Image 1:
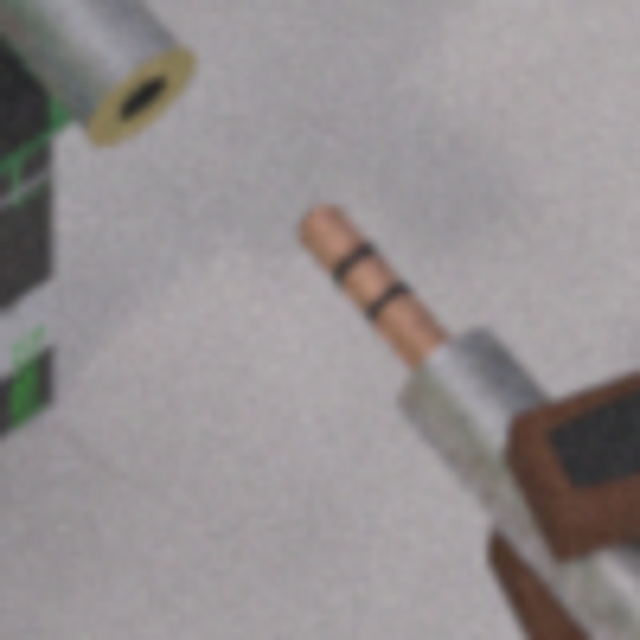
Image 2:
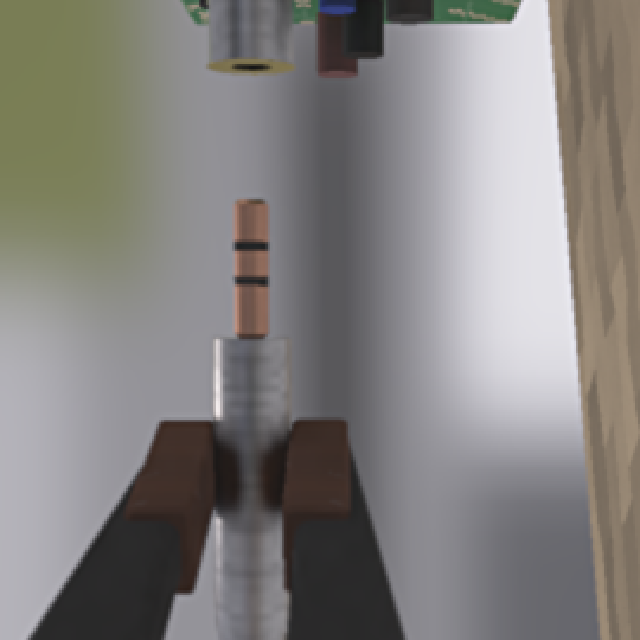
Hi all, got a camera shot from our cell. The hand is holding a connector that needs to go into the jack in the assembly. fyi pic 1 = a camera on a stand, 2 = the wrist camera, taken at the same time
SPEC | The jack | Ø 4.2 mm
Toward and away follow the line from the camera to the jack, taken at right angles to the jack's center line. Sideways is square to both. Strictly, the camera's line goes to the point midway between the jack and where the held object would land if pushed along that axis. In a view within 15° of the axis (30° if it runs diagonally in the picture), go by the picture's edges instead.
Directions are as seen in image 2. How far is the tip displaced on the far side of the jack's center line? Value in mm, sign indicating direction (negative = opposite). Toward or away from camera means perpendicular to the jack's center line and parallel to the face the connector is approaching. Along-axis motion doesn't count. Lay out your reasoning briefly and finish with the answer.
Image 2: tip at [251, 199], jack at [251, 66]
Image 1: tip at [312, 216], jack at [142, 97]
Let g be the gap along the axis, d the offset away from image 2's camera, and s the offset to the right in image 2
s ≈ -0.2 mm
In image 2 it looks 12.9 mm out along the axis: 0.98 g + 0.18 d = 12.9
In image 1 it looks 3.2 mm across the axis (right is positive): -0.91 d - 0.42 s = 3.2
Solving: g = 13.8 mm, d = -3.4 mm
Final answer: -3.4
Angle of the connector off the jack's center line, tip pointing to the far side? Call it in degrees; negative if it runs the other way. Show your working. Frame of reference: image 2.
Tip at [251, 199]
30 mm back along its center line: [252, 493]
If it were straight, that would be at [255, 493]
The difference has a component of 0.6 px to the far side
At about 1.2 px/mm, that's 0.6 / 1.2 = 0.5 mm
Its back end leans asin(0.5 / 30) = 1° that way, so its tip points to the near side
Final answer: -1
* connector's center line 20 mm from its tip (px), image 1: [503, 437]
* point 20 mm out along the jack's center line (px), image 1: [331, 313]
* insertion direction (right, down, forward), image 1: [-0.60, -0.72, 0.35]
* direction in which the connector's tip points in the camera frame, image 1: [-0.59, -0.72, 0.37]
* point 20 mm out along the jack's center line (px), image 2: [254, 264]
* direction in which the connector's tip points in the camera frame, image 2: [0.01, -0.99, -0.13]
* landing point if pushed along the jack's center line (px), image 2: [248, 60]
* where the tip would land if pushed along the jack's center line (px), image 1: [183, 70]
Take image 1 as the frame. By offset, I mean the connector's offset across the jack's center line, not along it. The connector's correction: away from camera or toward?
Toward the camera.
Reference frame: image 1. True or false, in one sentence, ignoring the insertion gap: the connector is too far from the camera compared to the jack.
True, it is too far from the camera.
